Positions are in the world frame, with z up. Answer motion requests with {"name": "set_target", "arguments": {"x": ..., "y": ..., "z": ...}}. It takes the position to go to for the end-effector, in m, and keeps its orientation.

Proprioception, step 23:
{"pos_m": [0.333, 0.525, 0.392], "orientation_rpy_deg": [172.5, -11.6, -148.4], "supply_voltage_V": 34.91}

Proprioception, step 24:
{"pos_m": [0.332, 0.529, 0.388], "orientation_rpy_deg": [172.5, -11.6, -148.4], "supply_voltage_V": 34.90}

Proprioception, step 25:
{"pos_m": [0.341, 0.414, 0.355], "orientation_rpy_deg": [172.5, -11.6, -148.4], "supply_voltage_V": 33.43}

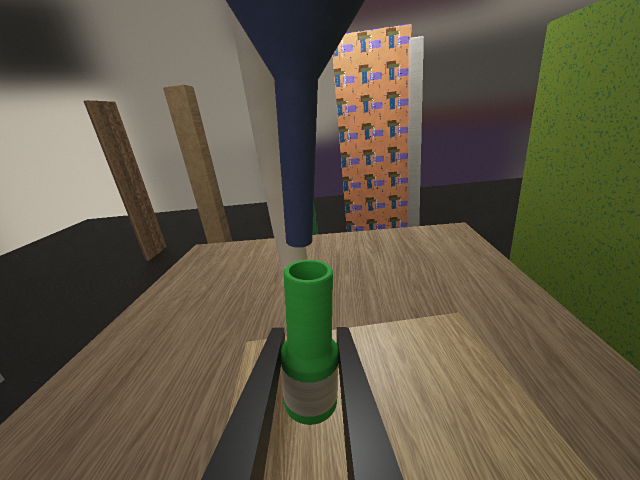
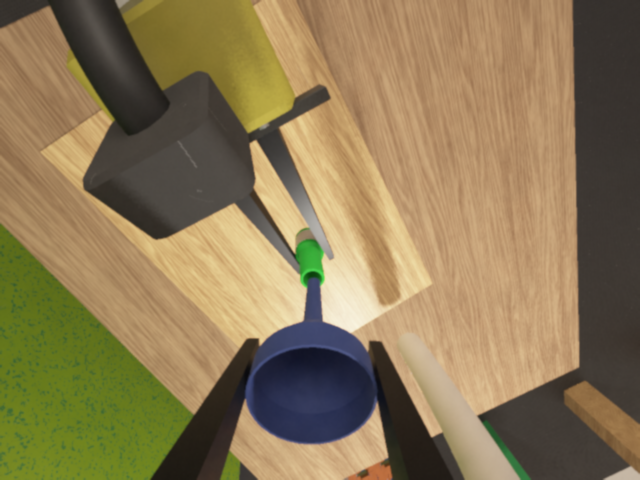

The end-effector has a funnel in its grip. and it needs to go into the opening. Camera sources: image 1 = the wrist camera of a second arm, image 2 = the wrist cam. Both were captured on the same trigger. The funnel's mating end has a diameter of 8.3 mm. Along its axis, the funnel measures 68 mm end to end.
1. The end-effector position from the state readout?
[0.341, 0.414, 0.355]
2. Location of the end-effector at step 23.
[0.333, 0.525, 0.392]
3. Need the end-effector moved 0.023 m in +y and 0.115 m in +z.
{"name": "set_target", "arguments": {"x": 0.341, "y": 0.437, "z": 0.470}}
